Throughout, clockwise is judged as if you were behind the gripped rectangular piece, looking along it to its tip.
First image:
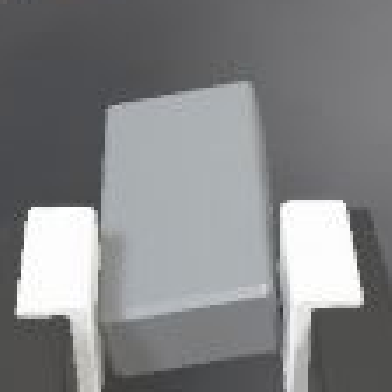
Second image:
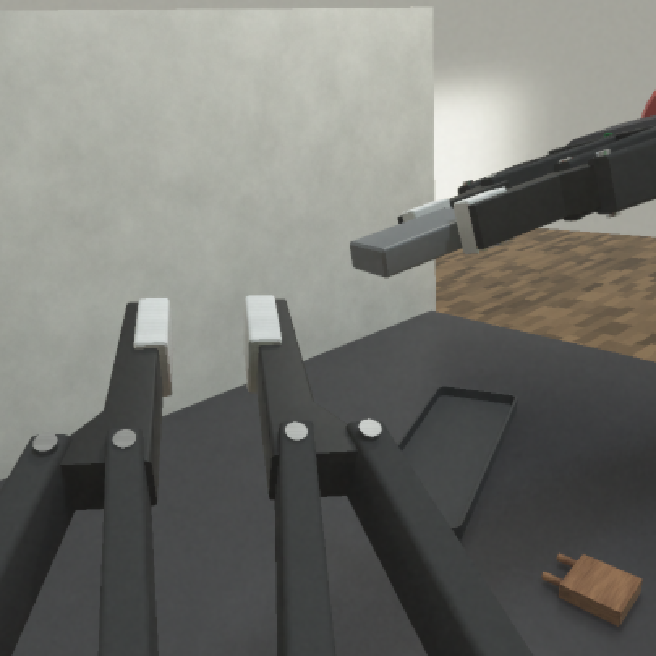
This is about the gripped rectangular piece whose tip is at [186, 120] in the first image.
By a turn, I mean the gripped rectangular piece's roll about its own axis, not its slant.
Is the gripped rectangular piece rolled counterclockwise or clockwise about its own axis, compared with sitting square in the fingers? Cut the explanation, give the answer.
Counterclockwise
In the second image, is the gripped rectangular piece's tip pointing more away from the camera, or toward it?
Toward
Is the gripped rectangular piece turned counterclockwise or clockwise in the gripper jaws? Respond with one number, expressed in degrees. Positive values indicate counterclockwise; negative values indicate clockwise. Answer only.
11
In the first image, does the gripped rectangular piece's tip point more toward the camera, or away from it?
Away
